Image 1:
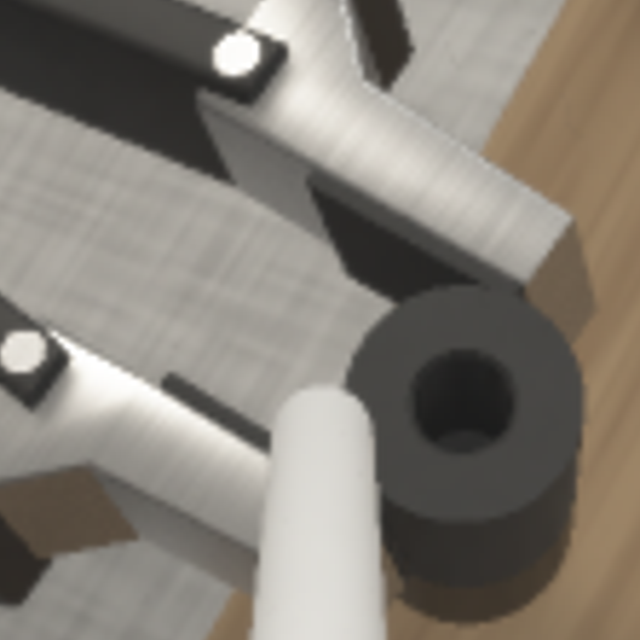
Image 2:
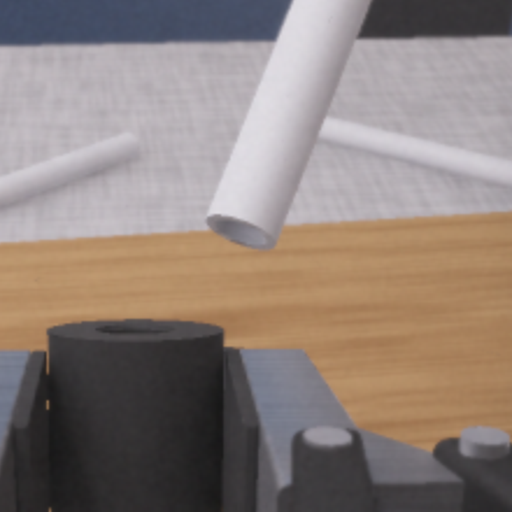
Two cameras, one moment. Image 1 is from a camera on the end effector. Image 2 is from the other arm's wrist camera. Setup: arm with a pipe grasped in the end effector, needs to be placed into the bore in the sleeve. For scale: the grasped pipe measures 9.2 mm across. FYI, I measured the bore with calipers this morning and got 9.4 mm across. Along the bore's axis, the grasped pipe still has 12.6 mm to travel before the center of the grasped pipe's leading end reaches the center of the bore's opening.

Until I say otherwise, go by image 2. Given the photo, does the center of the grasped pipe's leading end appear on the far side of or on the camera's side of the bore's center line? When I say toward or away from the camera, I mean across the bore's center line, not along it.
camera's side

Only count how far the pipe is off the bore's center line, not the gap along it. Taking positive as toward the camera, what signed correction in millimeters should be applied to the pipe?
-6 mm

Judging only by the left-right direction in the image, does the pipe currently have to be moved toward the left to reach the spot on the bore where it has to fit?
Yes

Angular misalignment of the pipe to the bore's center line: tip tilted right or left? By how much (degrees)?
left, 21 degrees

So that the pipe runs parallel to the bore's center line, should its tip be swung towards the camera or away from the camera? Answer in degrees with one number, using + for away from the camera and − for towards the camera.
21

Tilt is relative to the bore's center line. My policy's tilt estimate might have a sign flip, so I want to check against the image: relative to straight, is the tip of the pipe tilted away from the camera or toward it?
The tip is tilted toward the camera.
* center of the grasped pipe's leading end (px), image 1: [322, 437]
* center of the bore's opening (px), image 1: [463, 403]
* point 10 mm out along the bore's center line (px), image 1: [462, 368]
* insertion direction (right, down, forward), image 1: [0.07, 0.15, 0.99]
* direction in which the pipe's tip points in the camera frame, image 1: [0.02, -0.35, 0.94]
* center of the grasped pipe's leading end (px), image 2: [240, 232]
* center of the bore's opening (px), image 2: [135, 329]
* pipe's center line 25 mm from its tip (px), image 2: [310, 55]
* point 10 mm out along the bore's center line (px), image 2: [135, 251]
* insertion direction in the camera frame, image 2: [0.00, 0.98, 0.17]
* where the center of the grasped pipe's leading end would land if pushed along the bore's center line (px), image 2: [239, 335]
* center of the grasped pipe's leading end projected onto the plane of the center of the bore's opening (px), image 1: [330, 477]
